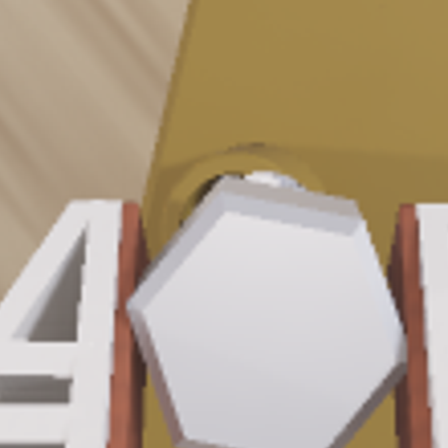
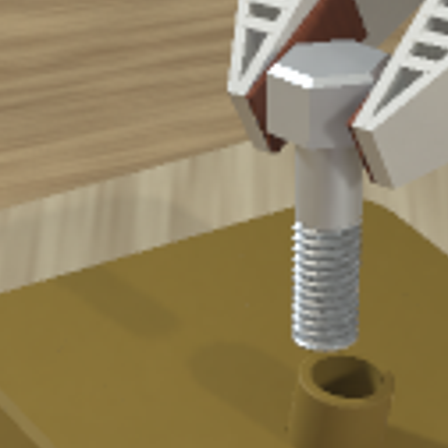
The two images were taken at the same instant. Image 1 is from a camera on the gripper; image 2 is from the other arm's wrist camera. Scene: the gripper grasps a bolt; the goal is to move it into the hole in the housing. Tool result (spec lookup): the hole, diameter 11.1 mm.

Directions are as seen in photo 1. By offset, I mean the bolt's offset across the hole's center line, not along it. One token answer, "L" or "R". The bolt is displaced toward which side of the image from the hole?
R
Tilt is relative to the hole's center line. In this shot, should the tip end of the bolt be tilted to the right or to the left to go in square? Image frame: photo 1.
It should be tilted to the right.
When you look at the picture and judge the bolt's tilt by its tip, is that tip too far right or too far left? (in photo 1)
The tip is too far left.
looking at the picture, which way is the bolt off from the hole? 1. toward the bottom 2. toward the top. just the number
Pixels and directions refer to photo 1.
2
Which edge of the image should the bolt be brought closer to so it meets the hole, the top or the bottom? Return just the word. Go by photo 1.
bottom
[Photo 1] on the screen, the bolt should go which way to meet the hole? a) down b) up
a
